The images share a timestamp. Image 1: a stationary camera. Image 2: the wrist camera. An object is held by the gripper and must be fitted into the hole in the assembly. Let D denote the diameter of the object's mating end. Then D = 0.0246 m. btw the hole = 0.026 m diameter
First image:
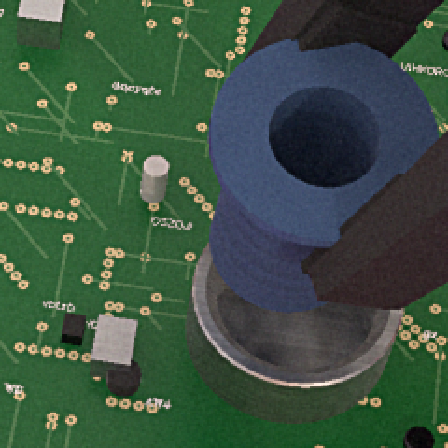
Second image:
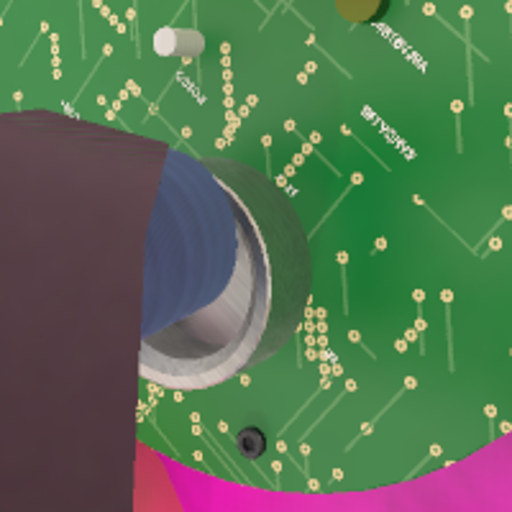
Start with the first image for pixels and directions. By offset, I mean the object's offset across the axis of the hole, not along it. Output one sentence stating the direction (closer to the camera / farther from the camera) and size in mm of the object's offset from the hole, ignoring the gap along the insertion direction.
The object is 6.5 mm farther from the camera.

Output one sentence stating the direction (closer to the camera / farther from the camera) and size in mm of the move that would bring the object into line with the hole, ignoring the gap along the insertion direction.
Move it 6.5 mm closer to the camera.

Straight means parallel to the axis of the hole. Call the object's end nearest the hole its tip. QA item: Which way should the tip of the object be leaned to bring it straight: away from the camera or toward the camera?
The tip should be leaned 6° toward the camera.

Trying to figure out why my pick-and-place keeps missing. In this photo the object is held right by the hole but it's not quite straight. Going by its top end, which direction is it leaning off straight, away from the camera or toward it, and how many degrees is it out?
Toward the camera, 6°

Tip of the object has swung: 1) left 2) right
1

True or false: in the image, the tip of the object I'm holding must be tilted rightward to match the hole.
True

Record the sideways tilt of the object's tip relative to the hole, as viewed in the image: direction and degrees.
Left, 3°

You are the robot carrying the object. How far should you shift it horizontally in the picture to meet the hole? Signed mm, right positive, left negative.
+4.2 mm
